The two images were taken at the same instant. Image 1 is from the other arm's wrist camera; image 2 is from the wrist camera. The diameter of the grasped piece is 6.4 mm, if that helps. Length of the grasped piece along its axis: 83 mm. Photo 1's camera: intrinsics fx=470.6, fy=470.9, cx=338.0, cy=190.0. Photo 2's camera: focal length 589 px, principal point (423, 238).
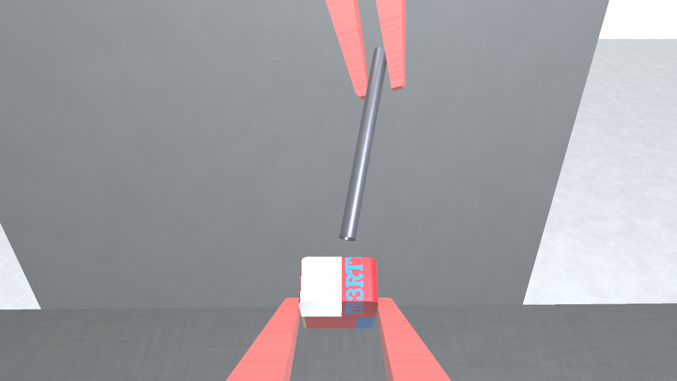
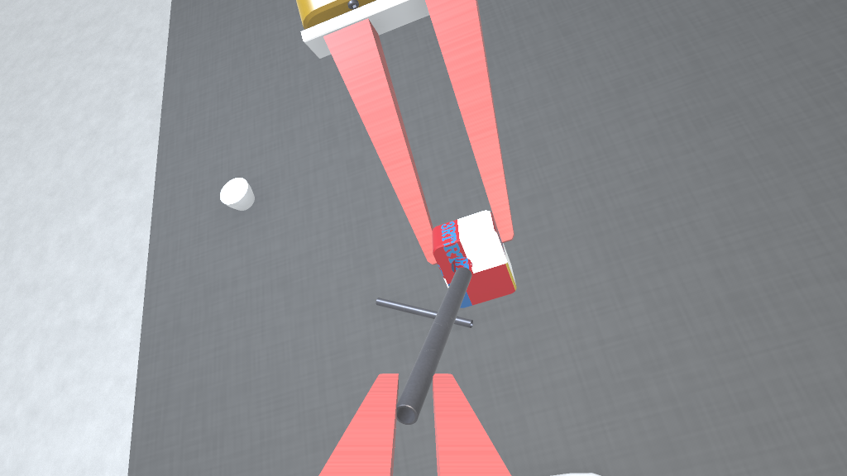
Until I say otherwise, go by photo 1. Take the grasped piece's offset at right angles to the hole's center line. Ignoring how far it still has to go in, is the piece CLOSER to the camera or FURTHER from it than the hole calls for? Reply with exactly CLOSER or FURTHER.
CLOSER

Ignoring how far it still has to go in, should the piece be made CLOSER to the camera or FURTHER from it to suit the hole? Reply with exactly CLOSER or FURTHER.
FURTHER

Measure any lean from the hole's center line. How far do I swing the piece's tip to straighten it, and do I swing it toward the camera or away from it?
13°, toward the camera

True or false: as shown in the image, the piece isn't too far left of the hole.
False

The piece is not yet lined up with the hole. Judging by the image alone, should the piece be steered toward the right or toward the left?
Toward the right

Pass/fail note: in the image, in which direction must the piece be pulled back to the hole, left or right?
Right

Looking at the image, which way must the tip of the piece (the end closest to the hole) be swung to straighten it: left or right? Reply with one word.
right

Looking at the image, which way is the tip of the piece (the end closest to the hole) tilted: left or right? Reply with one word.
left

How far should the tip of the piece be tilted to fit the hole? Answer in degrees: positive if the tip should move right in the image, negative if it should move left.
+11°
